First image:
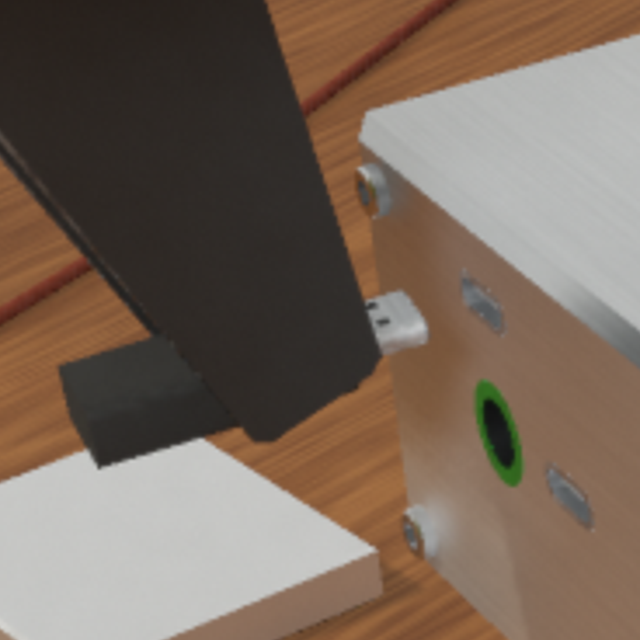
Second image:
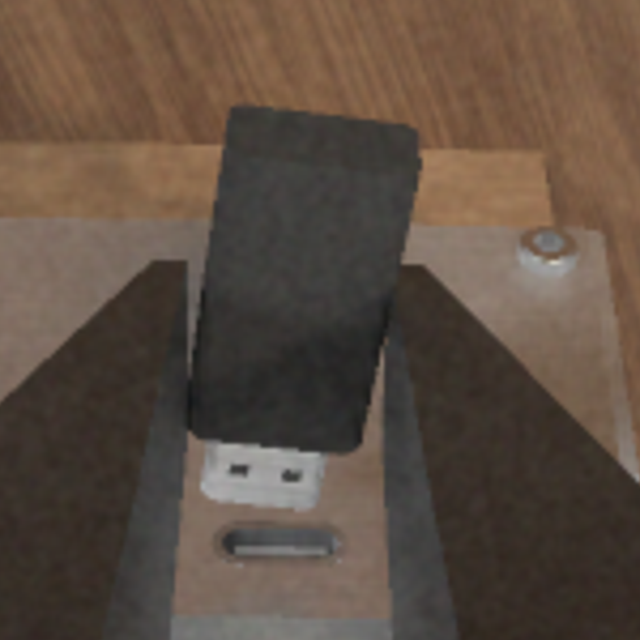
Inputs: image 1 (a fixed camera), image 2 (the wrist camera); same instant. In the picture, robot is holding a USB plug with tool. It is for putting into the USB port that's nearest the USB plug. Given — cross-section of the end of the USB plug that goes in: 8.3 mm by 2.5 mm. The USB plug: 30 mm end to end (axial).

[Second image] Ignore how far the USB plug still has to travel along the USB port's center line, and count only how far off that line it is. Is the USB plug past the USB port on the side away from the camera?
No
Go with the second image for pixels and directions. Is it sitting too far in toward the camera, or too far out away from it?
Too far in toward the camera
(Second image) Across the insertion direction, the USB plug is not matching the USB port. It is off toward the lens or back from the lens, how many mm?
Toward the lens, 1 mm.
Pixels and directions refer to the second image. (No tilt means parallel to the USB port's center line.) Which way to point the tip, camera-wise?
Away from the camera.
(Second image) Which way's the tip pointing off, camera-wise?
Toward the camera.
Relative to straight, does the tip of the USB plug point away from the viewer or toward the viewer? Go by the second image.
toward
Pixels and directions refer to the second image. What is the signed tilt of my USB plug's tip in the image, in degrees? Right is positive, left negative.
-7°
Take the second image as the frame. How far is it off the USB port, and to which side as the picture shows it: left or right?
2 mm to the left
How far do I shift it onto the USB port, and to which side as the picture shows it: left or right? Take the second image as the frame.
2 mm to the right
